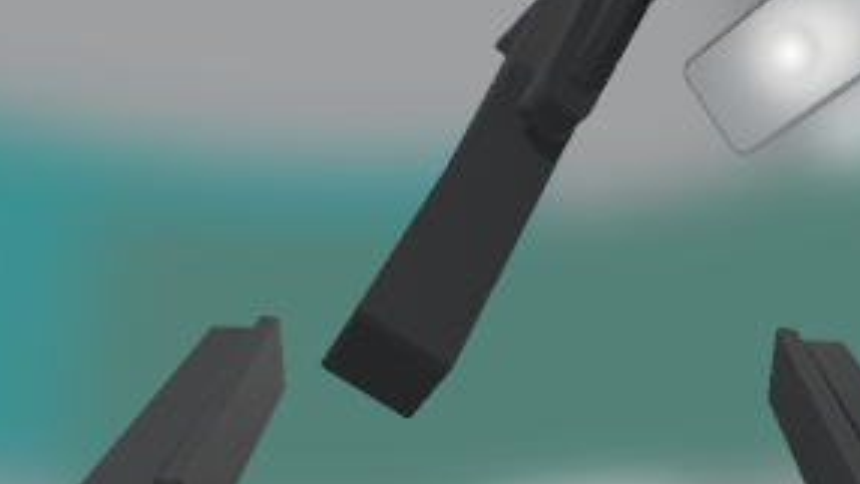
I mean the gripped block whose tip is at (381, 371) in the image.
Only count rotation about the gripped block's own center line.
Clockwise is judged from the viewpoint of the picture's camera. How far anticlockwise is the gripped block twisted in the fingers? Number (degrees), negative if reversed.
10
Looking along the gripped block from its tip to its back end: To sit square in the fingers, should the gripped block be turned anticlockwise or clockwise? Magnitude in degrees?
Clockwise, 10°
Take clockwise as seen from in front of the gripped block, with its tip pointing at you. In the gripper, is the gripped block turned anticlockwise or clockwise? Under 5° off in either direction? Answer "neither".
Anticlockwise
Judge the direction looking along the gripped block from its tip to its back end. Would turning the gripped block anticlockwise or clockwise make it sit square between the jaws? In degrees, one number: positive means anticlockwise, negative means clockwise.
-10
